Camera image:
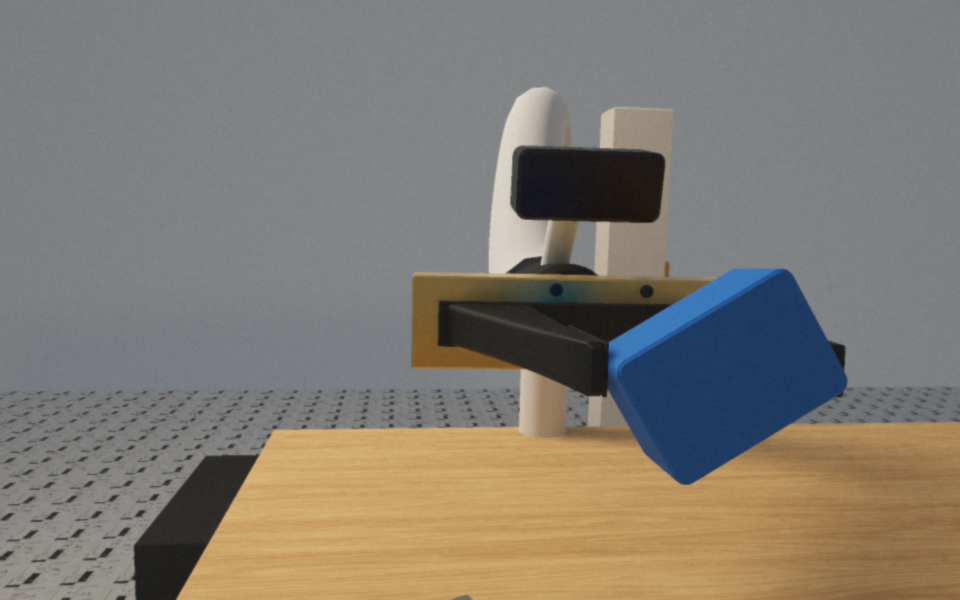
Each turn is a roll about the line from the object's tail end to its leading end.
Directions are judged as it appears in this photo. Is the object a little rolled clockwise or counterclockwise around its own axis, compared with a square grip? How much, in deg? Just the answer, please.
31° counterclockwise
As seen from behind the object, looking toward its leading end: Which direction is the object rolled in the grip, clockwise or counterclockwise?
Clockwise
